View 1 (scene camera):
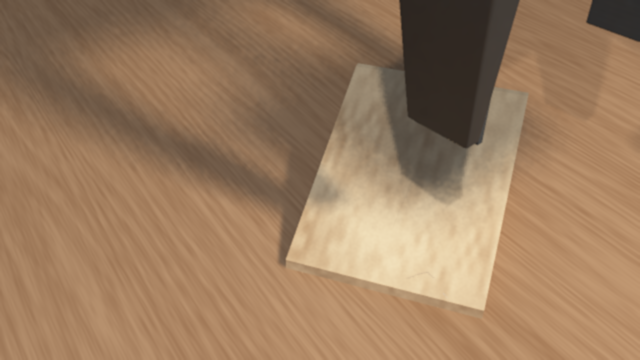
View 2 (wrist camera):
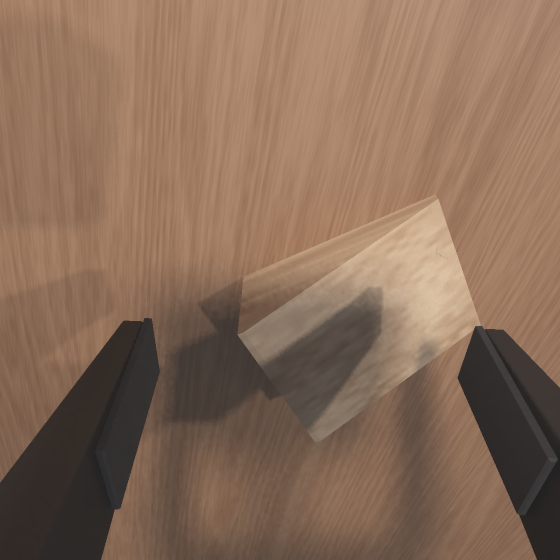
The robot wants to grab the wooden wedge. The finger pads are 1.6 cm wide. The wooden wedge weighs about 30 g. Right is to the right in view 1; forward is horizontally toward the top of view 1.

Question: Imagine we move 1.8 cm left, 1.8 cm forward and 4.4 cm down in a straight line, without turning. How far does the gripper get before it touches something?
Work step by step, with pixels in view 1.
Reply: Path of the gripper's tip: (541, 74) to (436, 172)
Height above the table: 4.5 cm to 0.1 cm
After 3.8 cm, a finger hits the wooden wedge at (356, 189).
Answer: About 3.8 cm
